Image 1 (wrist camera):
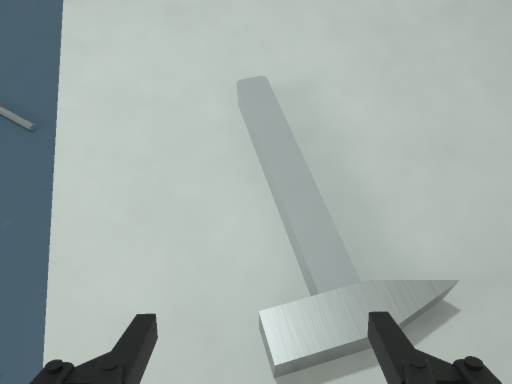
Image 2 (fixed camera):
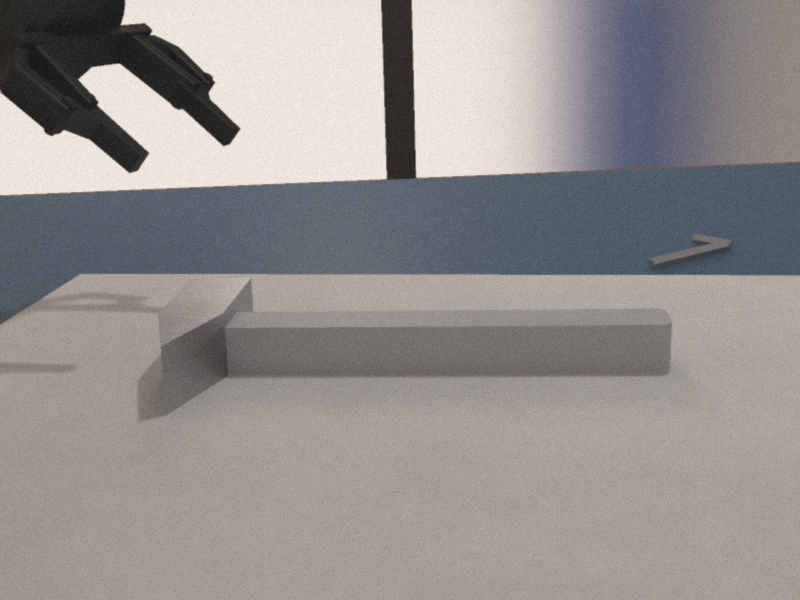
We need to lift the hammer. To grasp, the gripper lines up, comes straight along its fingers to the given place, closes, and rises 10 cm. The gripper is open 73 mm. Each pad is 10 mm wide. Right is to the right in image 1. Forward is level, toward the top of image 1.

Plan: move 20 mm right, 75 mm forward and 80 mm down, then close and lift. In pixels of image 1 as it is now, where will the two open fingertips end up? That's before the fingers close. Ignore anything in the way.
(234, 245) and (357, 243)

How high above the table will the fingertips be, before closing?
3 mm

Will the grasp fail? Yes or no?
Yes

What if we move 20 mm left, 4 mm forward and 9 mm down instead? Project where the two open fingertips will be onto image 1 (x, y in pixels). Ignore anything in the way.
(108, 323) and (305, 321)

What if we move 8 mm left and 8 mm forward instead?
(137, 303) and (341, 301)

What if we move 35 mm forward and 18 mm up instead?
(159, 211) and (363, 209)

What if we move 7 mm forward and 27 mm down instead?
(172, 332) and (352, 330)

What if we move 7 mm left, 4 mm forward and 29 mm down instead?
(154, 339) and (334, 337)

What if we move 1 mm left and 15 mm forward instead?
(160, 284) and (359, 282)

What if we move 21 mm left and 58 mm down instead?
(136, 367) and (296, 366)
